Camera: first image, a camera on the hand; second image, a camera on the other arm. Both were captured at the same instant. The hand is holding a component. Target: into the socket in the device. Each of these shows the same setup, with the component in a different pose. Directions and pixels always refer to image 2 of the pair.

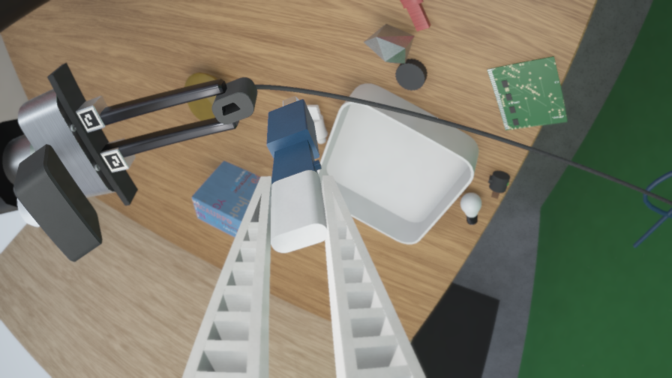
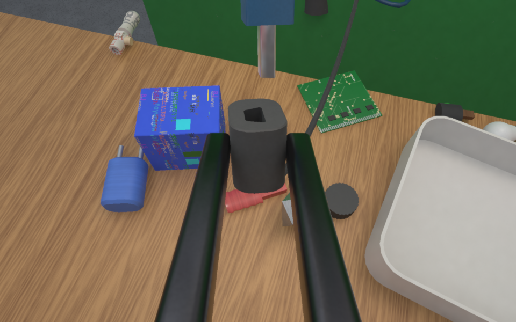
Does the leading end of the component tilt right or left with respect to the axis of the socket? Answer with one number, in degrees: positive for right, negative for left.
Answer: 0
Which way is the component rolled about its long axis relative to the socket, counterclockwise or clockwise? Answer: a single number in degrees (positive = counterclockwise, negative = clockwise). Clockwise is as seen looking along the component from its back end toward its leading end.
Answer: 1
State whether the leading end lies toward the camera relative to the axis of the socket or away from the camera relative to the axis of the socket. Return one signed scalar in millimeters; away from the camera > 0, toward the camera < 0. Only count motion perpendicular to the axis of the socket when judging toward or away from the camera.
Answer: 33.9
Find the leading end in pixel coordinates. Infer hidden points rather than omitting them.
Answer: [266, 75]

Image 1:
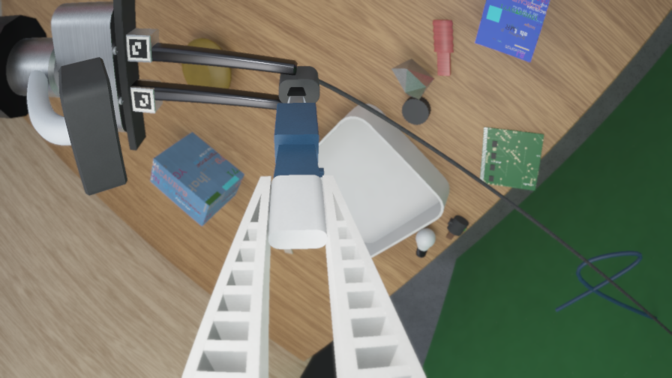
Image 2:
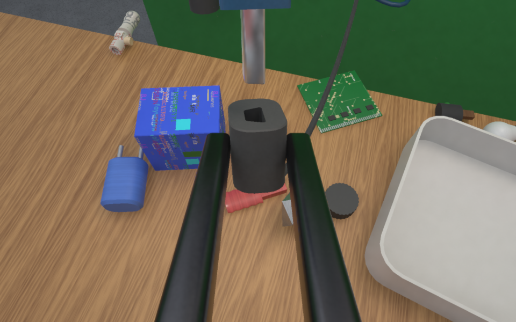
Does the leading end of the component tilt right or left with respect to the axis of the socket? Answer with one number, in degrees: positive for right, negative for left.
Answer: 0
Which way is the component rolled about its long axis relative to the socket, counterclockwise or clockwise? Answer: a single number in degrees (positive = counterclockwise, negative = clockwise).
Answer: 0
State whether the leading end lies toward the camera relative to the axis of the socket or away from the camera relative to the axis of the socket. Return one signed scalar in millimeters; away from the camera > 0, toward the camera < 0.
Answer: 0.0
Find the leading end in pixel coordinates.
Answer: [253, 78]

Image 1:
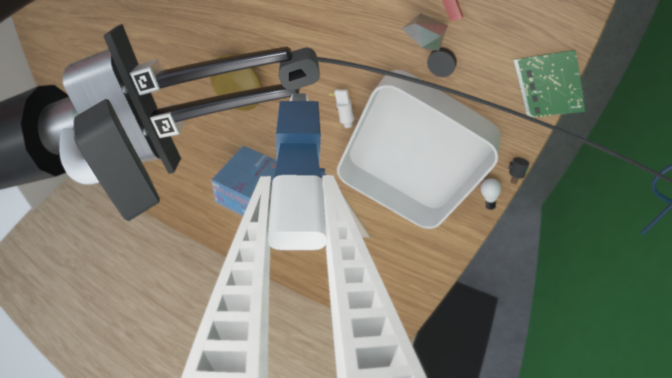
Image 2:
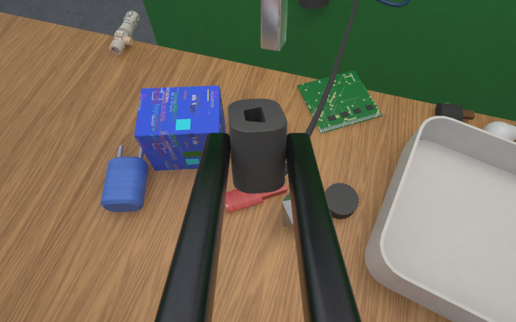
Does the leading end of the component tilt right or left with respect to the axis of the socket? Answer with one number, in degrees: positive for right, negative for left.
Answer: -1
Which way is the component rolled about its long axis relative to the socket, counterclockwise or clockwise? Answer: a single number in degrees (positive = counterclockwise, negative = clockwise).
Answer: -20
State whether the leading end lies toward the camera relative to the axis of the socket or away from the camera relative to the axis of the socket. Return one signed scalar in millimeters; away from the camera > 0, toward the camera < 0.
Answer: 0.7
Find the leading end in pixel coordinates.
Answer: [273, 45]

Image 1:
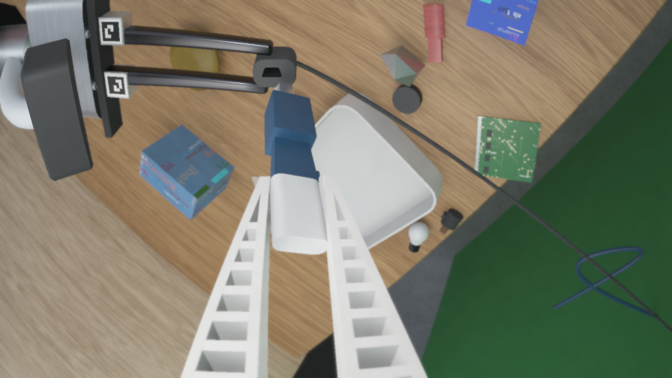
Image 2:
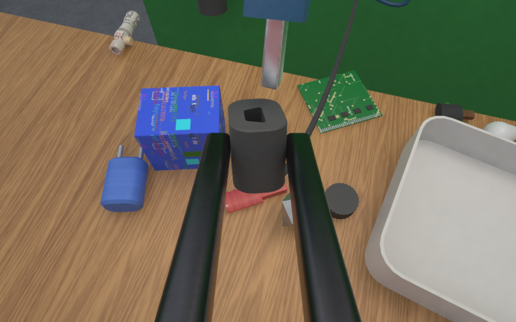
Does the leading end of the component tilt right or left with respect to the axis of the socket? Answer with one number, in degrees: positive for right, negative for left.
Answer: -5
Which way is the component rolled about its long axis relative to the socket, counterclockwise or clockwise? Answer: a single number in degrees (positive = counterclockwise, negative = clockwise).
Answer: -18
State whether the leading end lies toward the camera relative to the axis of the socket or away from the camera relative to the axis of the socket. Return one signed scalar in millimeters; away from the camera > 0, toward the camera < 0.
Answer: 8.0
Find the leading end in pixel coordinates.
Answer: [270, 84]

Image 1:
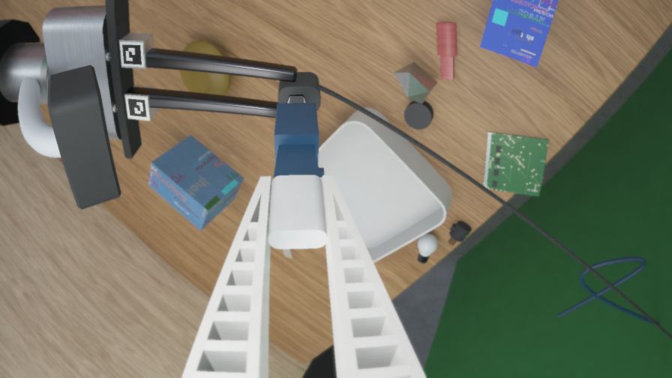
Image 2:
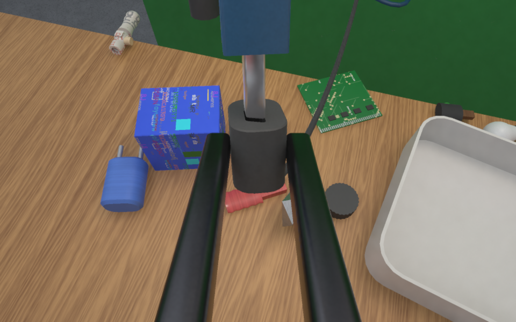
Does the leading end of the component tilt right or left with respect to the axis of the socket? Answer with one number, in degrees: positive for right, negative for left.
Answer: 0
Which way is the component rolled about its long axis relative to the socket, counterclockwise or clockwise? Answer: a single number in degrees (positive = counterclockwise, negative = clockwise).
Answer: 0
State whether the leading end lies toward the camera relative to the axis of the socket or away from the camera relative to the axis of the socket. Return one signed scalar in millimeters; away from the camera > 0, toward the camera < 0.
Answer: 0.0
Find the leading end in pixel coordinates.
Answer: [254, 112]
